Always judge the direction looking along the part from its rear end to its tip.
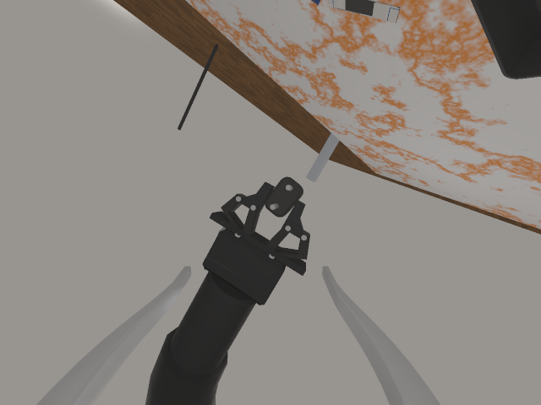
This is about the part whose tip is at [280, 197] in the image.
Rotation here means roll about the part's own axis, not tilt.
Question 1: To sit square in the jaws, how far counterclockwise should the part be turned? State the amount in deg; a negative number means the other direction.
-9.3
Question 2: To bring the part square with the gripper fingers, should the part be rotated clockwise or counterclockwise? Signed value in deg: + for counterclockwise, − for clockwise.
-9.3
